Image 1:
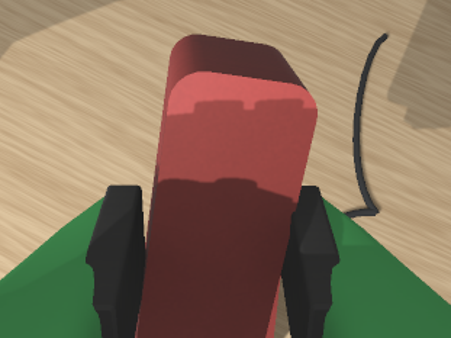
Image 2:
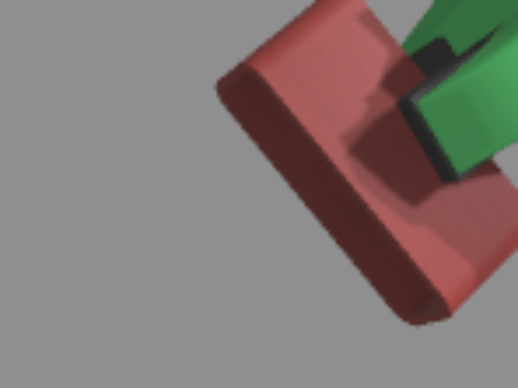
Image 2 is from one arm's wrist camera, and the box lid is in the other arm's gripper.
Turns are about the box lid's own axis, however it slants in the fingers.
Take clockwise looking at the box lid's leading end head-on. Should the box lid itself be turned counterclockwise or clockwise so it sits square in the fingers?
clockwise
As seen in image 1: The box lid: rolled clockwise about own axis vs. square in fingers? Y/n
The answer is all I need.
yes
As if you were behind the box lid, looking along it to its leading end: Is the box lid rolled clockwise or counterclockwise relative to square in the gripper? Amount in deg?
9° clockwise
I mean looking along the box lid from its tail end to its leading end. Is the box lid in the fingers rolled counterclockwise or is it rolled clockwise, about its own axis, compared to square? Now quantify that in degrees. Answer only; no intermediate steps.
9° clockwise
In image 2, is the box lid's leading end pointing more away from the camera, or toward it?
toward
